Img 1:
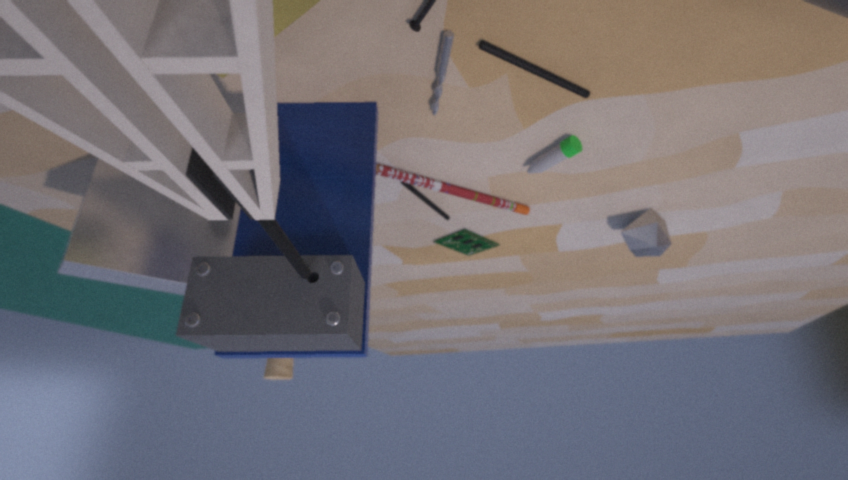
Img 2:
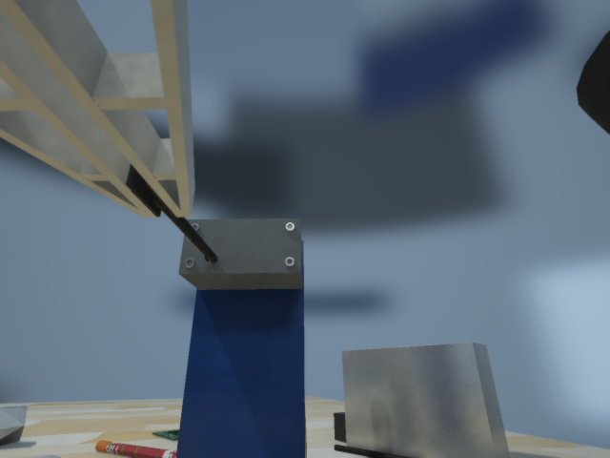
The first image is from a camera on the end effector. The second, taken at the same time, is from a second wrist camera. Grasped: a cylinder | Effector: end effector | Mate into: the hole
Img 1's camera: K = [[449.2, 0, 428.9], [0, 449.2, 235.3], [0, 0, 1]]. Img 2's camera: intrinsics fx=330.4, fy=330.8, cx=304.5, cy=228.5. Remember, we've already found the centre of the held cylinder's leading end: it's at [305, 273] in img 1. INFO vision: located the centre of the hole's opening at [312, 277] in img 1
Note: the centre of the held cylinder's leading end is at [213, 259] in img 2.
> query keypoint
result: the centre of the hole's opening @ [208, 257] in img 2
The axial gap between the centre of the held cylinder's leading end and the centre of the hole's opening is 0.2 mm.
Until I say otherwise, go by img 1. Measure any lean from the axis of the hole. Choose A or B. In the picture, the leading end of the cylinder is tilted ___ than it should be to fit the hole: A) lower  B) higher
A
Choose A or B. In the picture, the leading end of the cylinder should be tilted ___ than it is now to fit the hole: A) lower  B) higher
B
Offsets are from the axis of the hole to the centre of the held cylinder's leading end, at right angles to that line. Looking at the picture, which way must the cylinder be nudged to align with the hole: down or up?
Down
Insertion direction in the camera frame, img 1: [0.00, 0.40, 0.92]
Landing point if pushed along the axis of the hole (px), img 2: [214, 259]
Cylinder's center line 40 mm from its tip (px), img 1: [271, 227]
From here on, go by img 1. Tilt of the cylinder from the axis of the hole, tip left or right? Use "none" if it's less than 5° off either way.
none
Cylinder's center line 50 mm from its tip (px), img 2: [179, 220]
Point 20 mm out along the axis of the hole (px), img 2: [197, 243]
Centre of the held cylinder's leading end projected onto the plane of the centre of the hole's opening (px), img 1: [305, 274]
